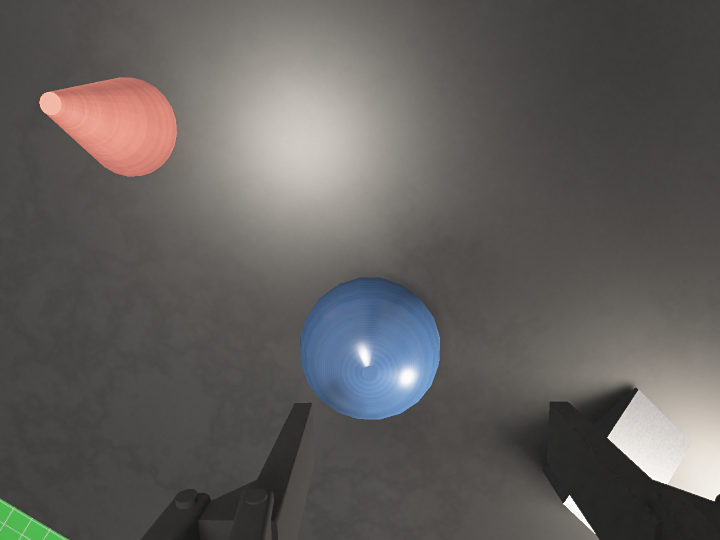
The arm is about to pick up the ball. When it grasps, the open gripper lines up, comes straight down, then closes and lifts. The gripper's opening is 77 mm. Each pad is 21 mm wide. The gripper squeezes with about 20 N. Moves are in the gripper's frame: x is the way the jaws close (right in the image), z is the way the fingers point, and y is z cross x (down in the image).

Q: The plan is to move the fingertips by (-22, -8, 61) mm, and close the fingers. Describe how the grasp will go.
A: It's held firmly, and lifts cleanly.
